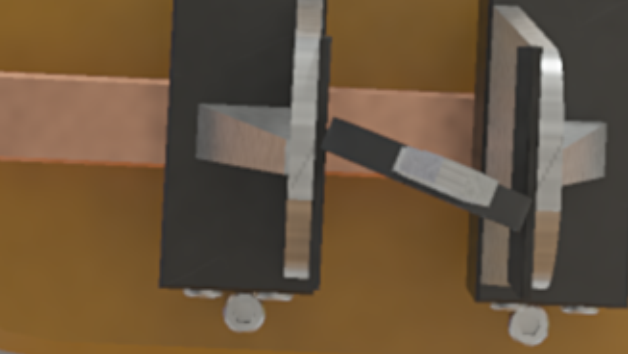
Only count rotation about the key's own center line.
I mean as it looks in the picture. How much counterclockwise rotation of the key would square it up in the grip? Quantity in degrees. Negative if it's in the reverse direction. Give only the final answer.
+20
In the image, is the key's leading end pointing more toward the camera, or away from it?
toward
